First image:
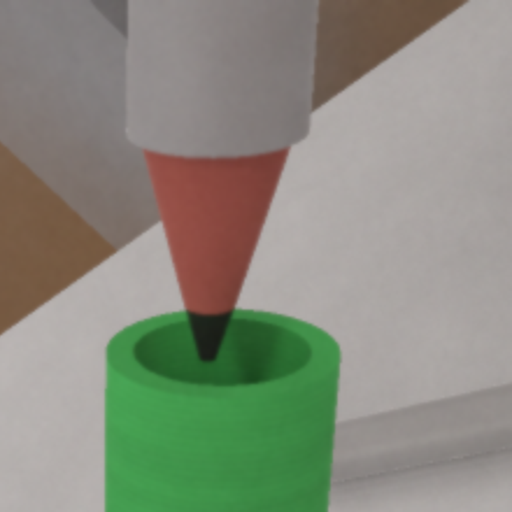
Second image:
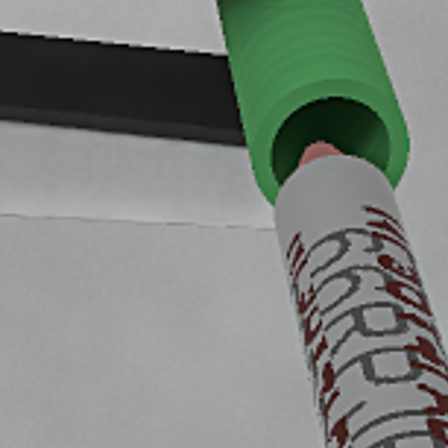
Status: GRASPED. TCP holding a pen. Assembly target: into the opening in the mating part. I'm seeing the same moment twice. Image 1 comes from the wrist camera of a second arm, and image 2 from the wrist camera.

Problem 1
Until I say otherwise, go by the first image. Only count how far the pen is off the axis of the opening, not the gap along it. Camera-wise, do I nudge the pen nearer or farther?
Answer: farther
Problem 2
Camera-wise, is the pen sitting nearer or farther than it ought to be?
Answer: nearer
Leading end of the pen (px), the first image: (207, 358)
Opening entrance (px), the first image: (221, 350)
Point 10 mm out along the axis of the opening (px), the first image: (231, 138)
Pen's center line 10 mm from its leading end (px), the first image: (216, 144)
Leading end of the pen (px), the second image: (315, 141)
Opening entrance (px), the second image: (330, 153)
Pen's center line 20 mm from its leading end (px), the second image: (353, 280)
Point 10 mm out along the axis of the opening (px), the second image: (349, 218)
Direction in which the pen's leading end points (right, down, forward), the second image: [0.00, -0.59, 0.81]
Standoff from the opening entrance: 0.1 mm
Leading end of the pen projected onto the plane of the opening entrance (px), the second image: (314, 140)
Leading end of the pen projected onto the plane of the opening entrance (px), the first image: (207, 361)
